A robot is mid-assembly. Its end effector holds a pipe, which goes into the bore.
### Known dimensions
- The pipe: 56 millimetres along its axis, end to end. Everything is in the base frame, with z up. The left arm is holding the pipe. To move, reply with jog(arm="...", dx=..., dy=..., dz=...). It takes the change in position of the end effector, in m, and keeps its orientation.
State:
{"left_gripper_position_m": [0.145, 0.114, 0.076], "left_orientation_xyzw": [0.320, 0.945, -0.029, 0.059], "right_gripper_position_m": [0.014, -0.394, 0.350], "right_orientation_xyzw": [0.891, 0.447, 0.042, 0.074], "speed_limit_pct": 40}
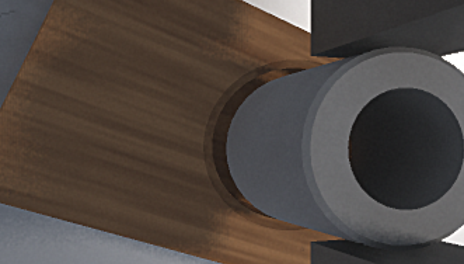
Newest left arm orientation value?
[0.320, 0.945, -0.029, 0.059]
